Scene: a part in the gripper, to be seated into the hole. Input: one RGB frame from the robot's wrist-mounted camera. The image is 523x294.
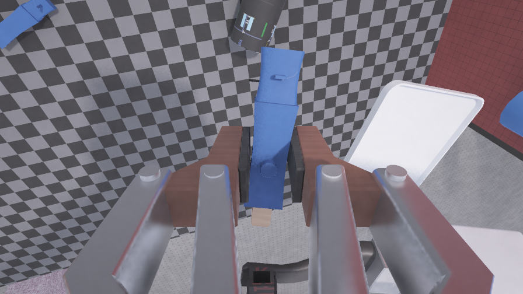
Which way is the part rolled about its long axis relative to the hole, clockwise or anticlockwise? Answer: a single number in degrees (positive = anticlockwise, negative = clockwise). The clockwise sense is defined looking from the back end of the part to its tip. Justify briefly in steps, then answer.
Across its tip, its midline runs from (252, 222) to (267, 223)
Matched to the hole, that would run from (252, 222) to (267, 223)
So it's rolled about 0°
So: 0
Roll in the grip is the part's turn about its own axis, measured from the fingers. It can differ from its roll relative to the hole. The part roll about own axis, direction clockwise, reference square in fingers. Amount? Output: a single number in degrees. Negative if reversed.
-1
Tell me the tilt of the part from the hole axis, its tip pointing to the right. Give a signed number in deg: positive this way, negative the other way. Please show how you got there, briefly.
Tip at (259, 223)
50 mm back along its center line: (278, 77)
If it were straight, that would be at (255, 89)
The difference has a component of 25.4 px to the right
At about 3.74 px/mm, that's 25.4 / 3.74 = 6.8 mm
Its back end leans asin(6.8 / 50) = 8° that way, so its tip points to the left
So: -8
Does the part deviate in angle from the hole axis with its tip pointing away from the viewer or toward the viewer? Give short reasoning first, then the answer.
If it were straight, the part would be seen about 39° from end-on
It's seen about 55° from end-on
Its back end leans 55 - 39 = 16° away from the viewer, so its tip points toward the viewer
So: Toward
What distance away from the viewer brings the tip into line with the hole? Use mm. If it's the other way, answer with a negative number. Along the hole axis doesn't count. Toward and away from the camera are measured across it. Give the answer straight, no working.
-3.6
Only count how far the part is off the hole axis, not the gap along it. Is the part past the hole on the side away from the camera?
Yes
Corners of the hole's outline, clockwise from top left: (253, 271), (269, 270), (270, 282), (252, 282)
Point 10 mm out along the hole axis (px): (261, 262)
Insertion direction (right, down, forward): [0.02, 0.81, 0.59]
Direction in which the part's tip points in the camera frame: [-0.11, 0.93, 0.34]
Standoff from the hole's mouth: 28.9 mm
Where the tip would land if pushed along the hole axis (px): (261, 268)
